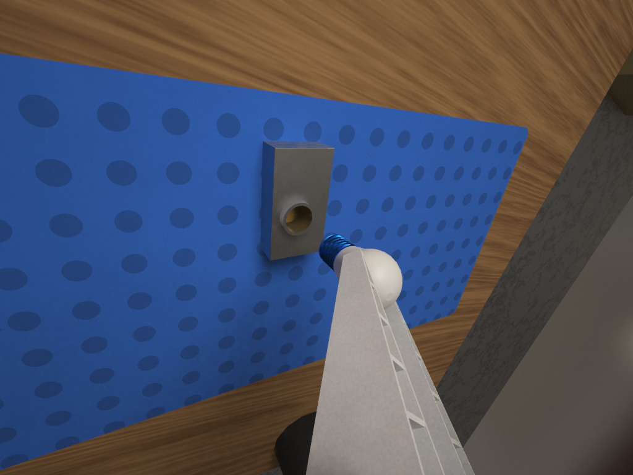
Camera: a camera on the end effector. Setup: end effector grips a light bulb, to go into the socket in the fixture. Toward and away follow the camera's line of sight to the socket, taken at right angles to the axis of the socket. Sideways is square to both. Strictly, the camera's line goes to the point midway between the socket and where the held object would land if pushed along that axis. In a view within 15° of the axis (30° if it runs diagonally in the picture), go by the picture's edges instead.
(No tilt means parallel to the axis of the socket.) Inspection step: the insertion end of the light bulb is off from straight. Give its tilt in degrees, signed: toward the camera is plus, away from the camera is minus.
-5°
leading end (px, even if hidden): (331, 247)
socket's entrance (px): (299, 219)
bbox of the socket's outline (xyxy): [286, 205, 312, 232]
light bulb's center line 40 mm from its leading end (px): (376, 285)
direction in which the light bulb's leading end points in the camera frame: [-0.44, -0.38, 0.81]
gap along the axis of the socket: 39 mm
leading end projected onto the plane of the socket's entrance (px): (300, 219)
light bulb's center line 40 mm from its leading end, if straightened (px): (379, 289)
